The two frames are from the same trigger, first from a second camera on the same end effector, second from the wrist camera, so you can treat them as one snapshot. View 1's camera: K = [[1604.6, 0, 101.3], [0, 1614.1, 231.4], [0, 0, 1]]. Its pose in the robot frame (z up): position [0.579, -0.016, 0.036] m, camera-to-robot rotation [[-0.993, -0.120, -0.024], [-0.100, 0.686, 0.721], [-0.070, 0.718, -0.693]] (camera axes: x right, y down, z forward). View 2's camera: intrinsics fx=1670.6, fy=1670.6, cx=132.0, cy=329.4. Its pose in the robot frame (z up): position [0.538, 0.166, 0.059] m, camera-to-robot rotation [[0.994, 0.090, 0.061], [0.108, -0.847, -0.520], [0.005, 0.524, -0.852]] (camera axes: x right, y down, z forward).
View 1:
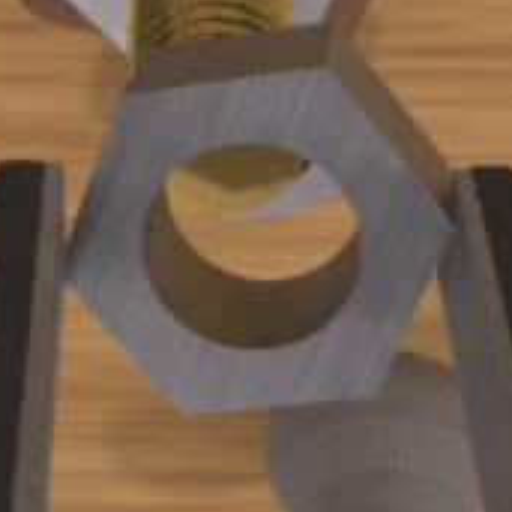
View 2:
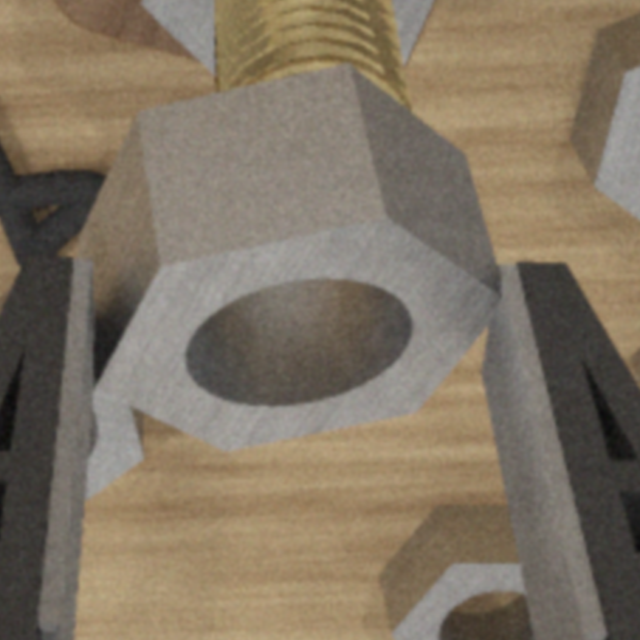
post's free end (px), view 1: (215, 145)
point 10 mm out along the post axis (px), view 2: (321, 211)
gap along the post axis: 7 mm
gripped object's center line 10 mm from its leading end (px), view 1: (256, 222)
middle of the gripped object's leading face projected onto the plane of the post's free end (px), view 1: (261, 145)
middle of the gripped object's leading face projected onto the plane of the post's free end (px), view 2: (266, 152)

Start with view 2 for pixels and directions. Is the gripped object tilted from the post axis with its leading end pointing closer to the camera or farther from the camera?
closer
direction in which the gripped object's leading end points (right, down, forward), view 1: [0.17, -0.36, 0.92]
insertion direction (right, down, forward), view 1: [0.03, -0.62, 0.78]
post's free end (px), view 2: (316, 152)
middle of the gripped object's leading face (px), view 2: (268, 195)

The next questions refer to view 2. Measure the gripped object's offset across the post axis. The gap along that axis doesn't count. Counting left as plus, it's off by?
5 mm

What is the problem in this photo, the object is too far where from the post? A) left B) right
A
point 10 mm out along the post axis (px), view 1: (218, 204)
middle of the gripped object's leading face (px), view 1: (264, 187)

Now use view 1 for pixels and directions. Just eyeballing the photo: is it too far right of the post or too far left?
It's too far right.
